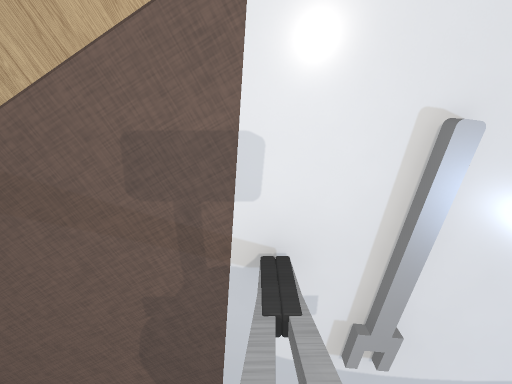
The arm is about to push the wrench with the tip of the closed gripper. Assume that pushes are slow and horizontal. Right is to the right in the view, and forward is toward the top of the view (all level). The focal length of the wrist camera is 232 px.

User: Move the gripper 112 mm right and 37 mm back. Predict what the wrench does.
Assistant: It slides, and turns counterclockwise by about 30° (seen from above).

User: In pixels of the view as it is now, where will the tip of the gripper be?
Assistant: (447, 313)
